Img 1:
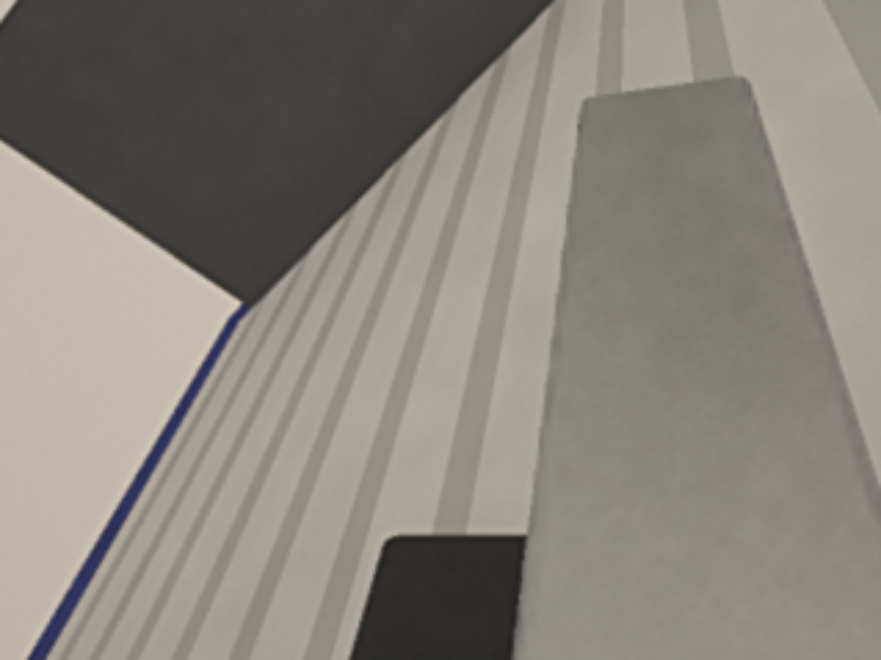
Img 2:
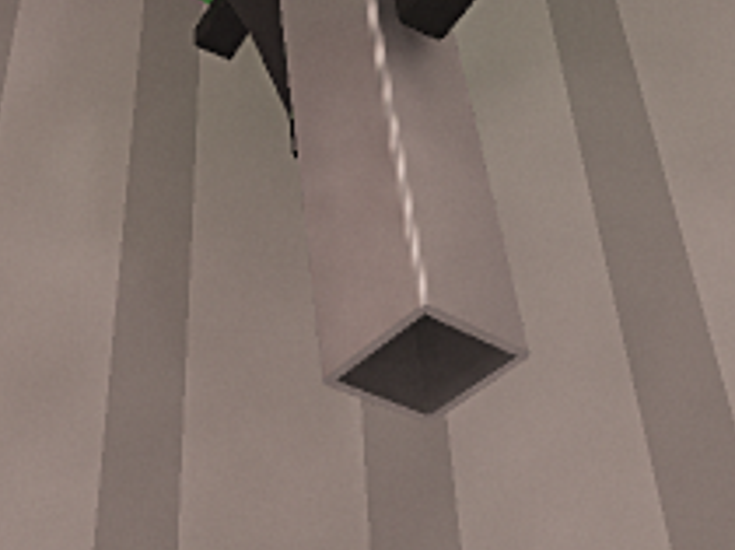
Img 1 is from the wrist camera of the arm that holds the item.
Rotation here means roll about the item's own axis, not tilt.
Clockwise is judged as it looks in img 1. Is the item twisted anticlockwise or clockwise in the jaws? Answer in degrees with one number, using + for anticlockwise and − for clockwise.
+9
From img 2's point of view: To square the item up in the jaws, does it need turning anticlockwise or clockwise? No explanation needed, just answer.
Anticlockwise
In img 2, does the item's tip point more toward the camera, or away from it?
Toward
